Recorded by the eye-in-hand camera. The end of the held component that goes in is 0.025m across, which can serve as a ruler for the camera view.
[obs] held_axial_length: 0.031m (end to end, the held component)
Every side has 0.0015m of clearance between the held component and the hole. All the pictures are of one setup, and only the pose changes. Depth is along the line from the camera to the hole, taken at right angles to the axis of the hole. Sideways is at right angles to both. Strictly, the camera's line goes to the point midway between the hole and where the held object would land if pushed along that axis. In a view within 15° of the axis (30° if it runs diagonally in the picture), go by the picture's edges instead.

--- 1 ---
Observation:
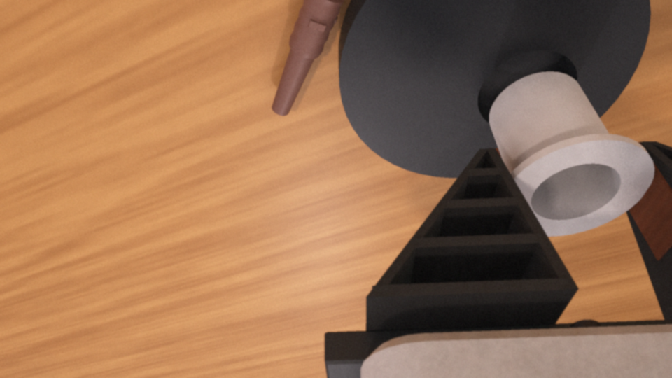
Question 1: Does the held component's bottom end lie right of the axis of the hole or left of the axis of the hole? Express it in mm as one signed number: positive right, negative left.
0.0
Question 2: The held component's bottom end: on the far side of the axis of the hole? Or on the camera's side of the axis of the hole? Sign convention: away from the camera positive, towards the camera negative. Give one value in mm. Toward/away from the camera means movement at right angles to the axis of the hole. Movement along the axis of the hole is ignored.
0.0
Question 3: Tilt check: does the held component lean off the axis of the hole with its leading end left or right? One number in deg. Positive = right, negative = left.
0.0
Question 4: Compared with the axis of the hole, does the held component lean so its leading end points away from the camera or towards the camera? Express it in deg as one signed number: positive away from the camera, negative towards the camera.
0.0

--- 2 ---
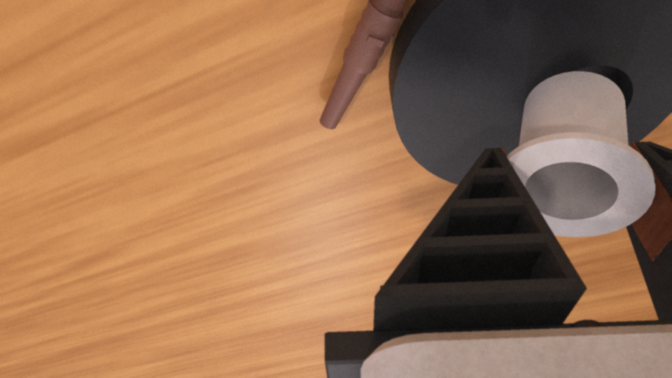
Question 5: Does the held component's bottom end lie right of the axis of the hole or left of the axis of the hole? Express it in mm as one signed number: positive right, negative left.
-2.0
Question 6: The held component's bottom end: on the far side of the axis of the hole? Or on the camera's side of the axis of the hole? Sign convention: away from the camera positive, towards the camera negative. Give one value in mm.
-5.6
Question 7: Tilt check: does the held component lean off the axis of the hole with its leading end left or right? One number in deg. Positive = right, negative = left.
+16.7
